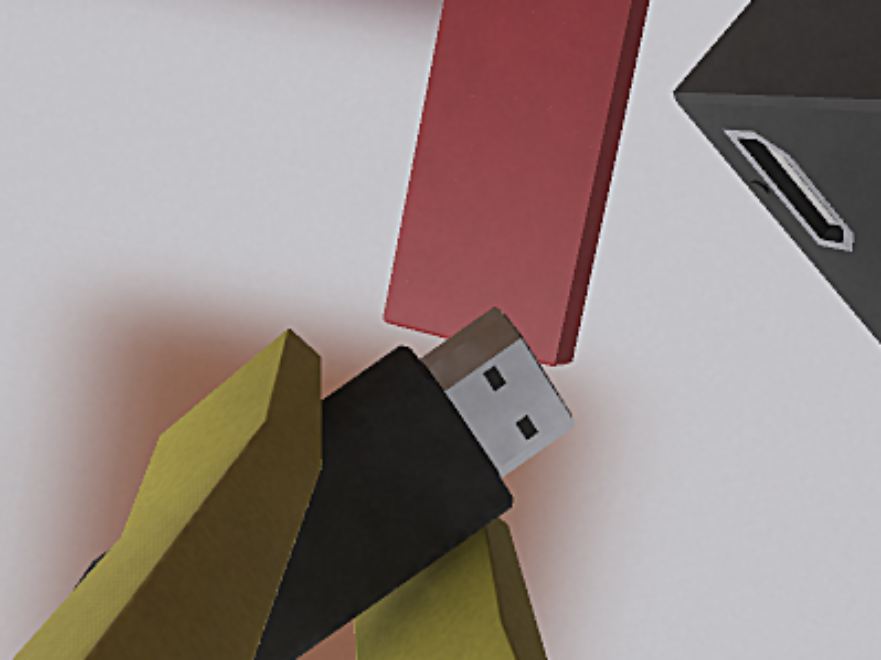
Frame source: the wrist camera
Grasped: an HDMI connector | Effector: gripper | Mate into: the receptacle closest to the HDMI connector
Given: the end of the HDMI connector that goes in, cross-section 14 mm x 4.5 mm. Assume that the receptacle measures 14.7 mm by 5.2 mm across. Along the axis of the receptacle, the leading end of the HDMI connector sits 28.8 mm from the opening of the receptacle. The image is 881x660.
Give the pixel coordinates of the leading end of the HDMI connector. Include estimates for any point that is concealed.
(539, 369)
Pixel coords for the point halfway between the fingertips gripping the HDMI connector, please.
(338, 482)
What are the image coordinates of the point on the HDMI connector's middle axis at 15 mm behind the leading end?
(410, 460)
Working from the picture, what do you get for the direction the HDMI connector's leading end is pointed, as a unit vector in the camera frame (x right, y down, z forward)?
[0.82, -0.58, 0.01]
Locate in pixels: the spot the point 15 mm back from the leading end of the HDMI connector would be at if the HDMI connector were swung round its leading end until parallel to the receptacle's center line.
(436, 489)
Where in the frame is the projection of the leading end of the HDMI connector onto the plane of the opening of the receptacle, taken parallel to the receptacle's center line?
(732, 143)
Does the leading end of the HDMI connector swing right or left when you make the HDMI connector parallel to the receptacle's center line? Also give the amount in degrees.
14° left
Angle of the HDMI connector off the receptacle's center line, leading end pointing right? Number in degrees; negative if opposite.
14
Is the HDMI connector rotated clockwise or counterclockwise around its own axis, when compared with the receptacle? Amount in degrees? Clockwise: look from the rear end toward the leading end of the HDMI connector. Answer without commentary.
0°
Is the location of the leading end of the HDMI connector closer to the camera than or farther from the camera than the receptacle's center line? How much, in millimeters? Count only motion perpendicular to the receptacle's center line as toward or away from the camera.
0.1 mm farther
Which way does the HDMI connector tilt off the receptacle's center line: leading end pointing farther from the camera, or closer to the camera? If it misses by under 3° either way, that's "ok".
ok
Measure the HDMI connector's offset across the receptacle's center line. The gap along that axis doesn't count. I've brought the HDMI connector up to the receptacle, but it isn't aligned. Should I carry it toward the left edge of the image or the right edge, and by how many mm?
The right edge, 7.6 mm
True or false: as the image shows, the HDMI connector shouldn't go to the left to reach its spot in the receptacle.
True
